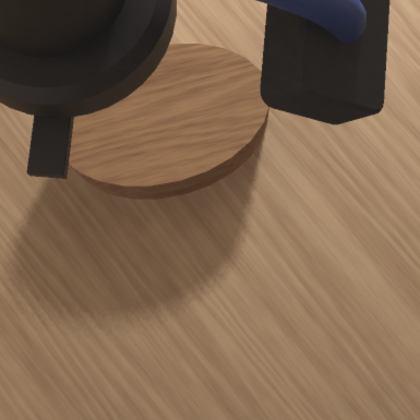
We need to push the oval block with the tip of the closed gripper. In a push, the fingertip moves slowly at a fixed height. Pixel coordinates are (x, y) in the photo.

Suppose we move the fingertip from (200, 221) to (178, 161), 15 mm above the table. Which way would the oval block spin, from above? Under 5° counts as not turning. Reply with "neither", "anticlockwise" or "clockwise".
neither
